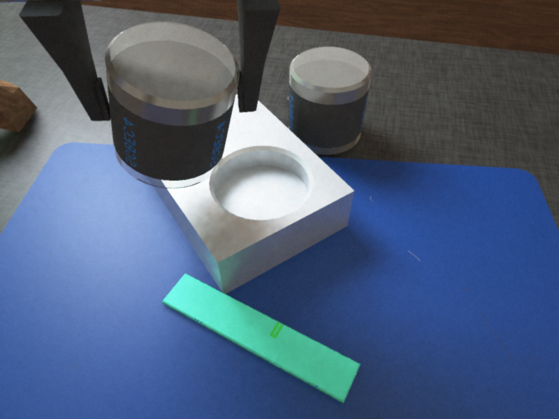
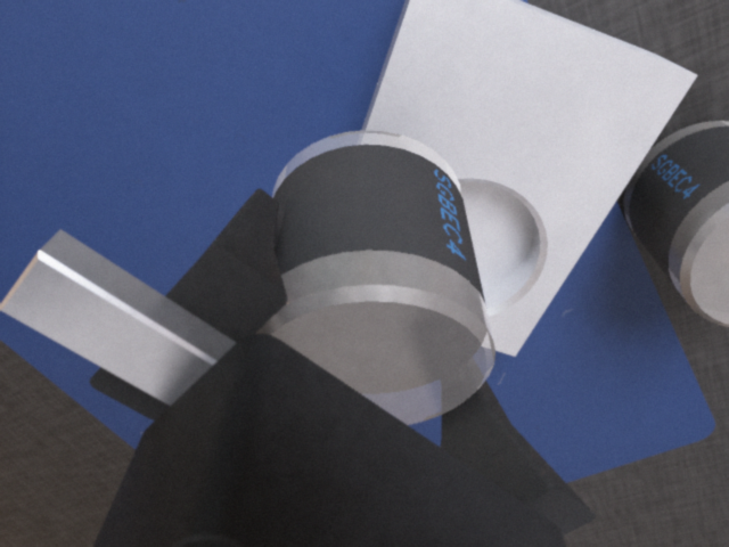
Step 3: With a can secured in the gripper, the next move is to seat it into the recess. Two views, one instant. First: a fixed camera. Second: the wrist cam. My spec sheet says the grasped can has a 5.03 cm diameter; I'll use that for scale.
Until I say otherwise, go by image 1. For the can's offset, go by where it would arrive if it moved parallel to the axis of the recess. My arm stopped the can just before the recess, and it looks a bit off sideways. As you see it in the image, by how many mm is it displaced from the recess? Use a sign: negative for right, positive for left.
+43 mm
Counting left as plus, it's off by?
43 mm
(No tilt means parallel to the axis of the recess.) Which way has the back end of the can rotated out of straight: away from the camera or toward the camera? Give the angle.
Toward the camera, 8°
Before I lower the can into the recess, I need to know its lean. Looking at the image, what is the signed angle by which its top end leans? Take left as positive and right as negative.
-13°
